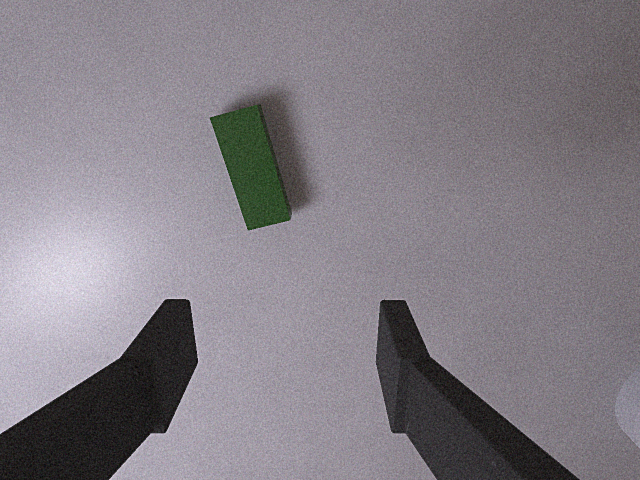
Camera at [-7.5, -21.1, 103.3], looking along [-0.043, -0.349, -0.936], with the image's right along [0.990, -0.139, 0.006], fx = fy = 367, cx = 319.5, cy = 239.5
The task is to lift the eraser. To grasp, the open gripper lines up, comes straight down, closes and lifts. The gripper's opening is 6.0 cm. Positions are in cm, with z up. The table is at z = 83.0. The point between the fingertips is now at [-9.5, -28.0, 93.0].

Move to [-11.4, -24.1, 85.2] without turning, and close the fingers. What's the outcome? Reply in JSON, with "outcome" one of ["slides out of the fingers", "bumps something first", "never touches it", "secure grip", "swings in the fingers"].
{"outcome": "never touches it"}
